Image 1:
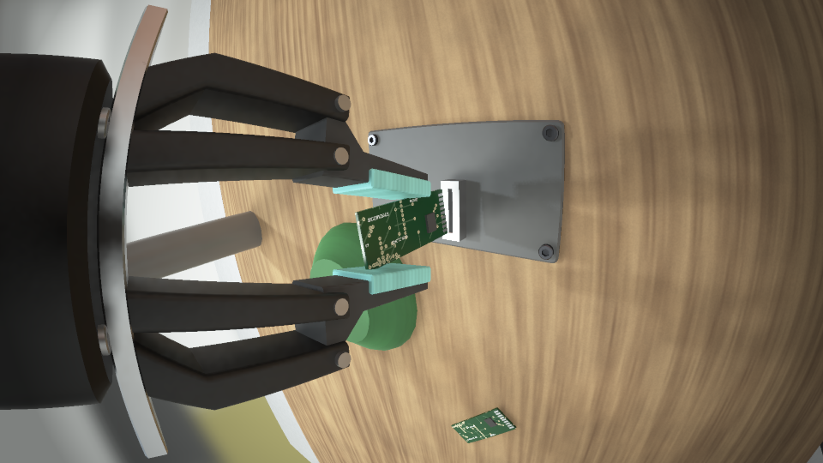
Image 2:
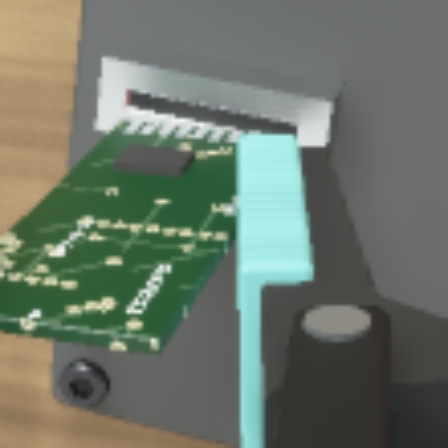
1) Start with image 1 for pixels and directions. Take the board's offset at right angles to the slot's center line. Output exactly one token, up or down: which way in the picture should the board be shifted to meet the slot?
down
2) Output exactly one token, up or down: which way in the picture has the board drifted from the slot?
up
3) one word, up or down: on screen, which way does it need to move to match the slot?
down
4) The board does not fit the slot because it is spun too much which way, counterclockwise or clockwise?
counterclockwise
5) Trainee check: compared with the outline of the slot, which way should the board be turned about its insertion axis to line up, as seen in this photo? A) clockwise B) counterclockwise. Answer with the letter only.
A
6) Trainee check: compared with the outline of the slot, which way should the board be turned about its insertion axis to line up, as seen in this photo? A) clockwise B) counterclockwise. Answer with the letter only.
A
